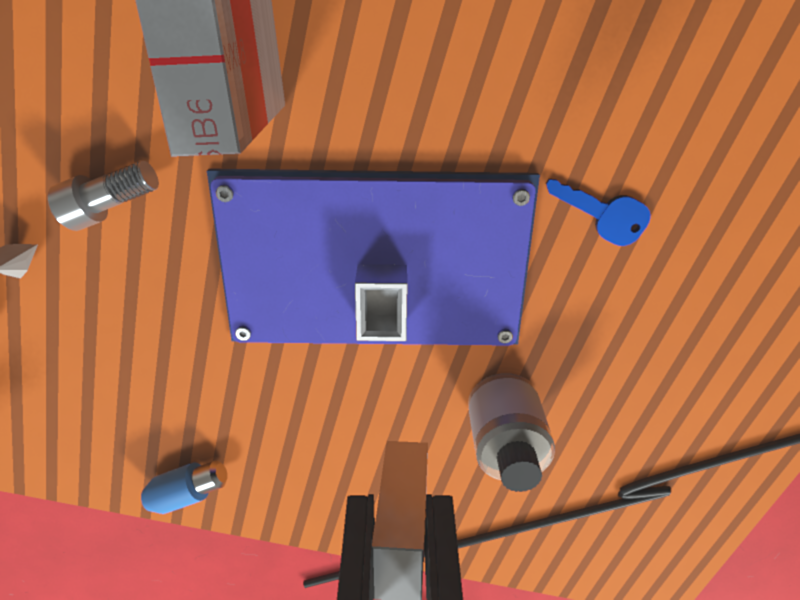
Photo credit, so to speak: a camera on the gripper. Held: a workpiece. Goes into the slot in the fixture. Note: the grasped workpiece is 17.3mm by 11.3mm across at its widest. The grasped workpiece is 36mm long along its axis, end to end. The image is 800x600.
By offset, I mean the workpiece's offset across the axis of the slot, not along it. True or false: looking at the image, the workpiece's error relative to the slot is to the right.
True
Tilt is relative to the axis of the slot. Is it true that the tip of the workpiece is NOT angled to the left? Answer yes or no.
yes
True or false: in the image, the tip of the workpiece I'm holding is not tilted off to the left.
True
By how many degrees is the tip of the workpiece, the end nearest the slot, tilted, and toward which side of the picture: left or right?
4.2° to the right
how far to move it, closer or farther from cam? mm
closer, 4 mm
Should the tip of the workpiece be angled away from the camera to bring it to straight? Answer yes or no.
no
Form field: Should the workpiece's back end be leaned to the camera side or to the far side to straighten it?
The back end should be leaned 1.8° to the far side.
